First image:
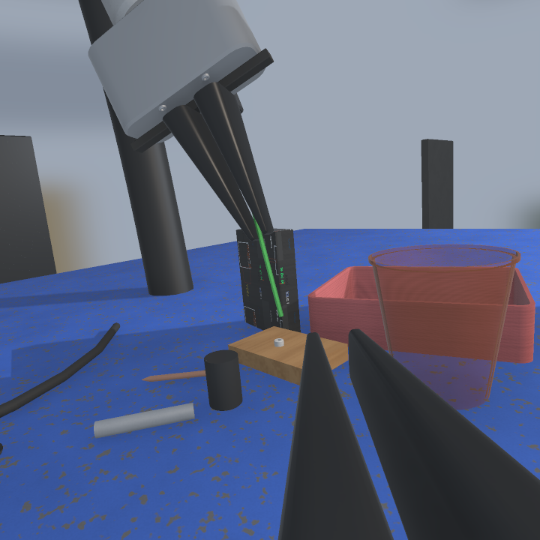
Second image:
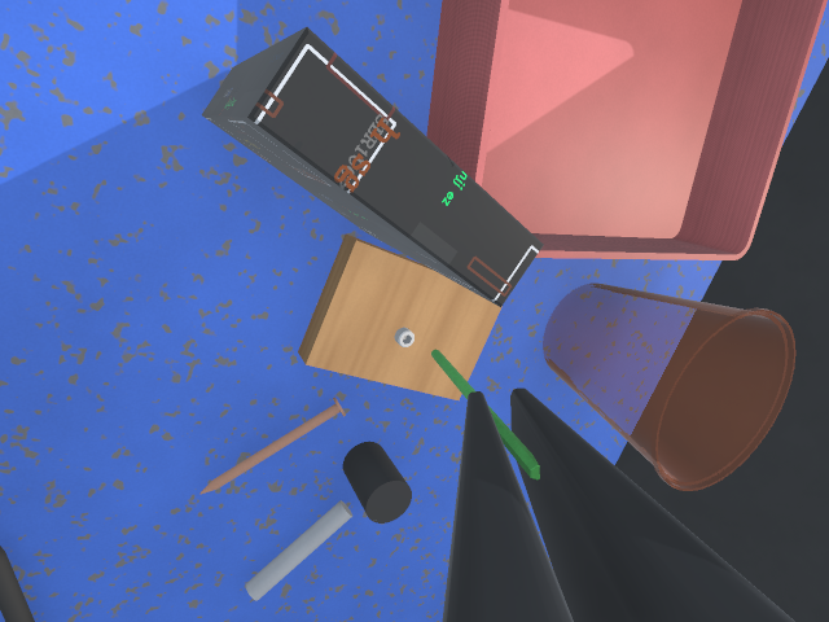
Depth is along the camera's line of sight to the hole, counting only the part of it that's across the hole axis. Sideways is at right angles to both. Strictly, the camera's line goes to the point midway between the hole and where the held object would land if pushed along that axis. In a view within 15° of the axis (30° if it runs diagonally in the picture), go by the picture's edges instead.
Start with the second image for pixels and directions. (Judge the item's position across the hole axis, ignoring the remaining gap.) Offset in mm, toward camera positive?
-1.4 mm
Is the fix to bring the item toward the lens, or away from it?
Toward the lens, 1.4 mm.
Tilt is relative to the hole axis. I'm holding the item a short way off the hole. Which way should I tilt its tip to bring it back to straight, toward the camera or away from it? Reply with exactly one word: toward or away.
toward
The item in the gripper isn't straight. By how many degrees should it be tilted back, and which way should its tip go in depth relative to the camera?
16.6°, tip toward the camera
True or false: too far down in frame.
False
